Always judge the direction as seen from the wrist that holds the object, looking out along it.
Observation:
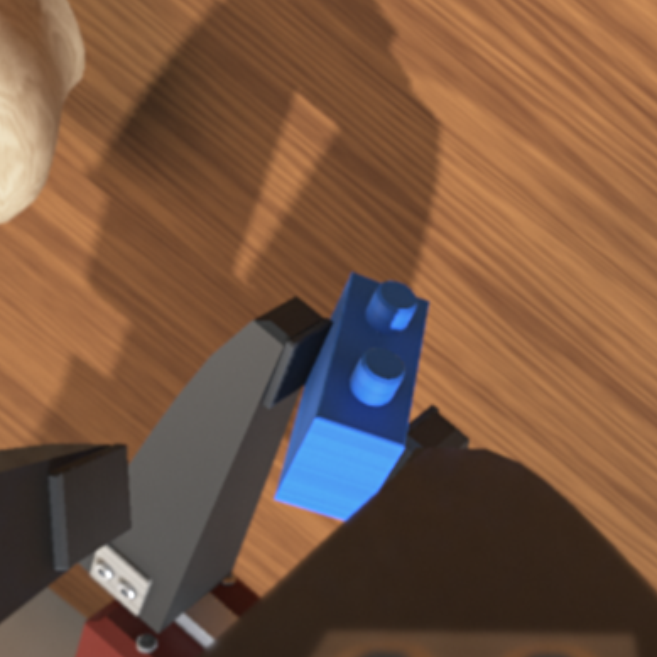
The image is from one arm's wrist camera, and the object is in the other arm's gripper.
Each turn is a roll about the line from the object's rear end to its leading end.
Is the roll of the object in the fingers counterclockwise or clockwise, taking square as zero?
clockwise
